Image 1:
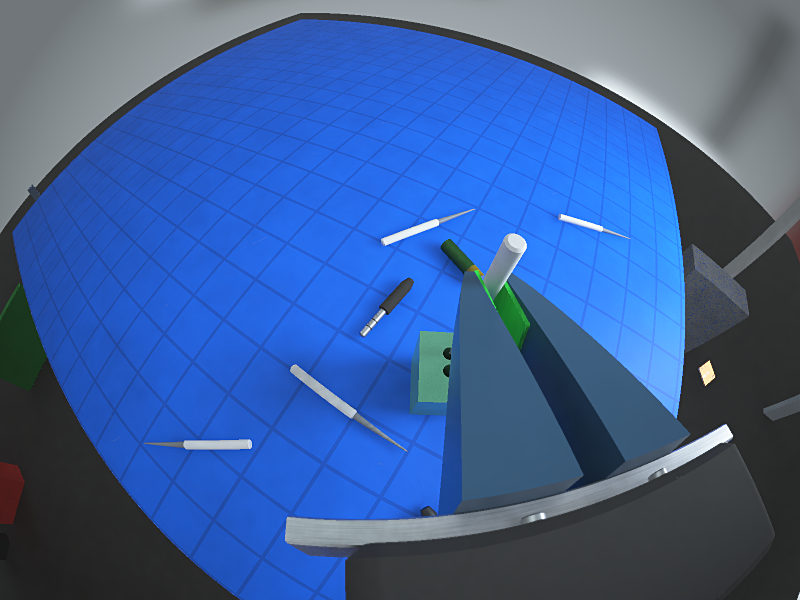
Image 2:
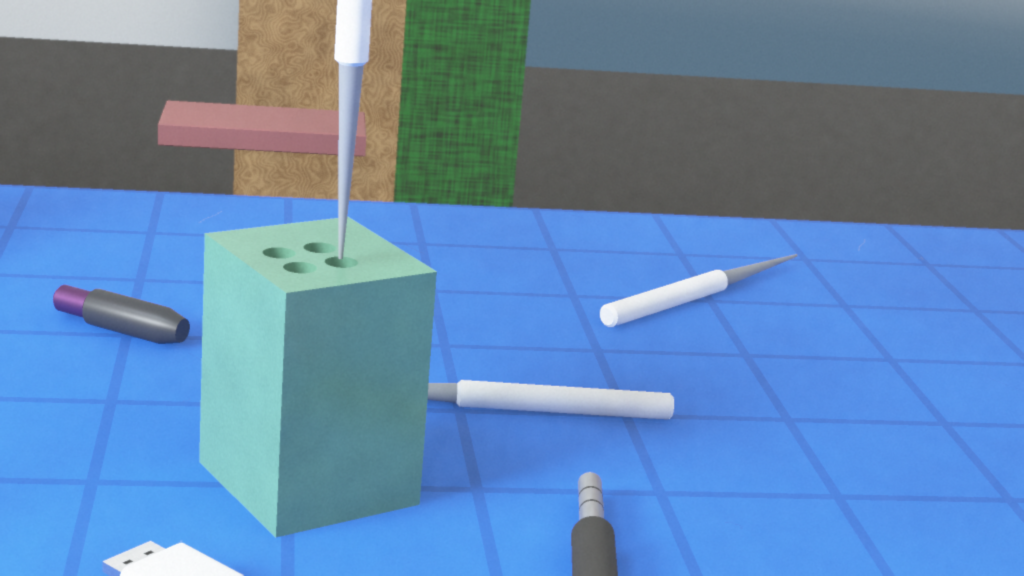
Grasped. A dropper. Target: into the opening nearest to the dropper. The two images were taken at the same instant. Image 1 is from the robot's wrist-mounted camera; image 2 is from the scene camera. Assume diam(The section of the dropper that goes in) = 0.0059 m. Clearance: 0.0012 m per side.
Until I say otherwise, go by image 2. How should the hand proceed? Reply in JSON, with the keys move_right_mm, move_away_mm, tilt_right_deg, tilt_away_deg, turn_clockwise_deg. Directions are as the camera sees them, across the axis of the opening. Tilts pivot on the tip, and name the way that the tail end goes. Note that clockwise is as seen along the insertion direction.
{"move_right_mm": 0.2, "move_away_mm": 0.1, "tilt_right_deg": 0, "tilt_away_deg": 0, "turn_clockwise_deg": 0}

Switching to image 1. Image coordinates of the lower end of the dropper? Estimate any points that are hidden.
(450, 353)

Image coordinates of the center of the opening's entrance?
(449, 353)

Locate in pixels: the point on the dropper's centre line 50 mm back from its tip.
(469, 321)

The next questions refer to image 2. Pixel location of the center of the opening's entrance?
(341, 262)

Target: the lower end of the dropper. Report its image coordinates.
(340, 258)

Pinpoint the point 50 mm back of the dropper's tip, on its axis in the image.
(351, 59)

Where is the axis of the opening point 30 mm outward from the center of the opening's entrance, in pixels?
(347, 145)

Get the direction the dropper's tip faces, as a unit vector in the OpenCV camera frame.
[-0.09, 0.94, 0.34]

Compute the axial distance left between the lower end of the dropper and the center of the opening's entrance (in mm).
1.0 mm

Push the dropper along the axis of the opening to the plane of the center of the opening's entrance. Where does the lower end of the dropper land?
(340, 262)

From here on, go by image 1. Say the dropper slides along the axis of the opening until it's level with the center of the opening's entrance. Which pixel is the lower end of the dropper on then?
(449, 353)

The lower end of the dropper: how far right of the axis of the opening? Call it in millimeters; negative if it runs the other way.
+0.2

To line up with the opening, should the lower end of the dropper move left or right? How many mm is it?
Left, 0.2 mm
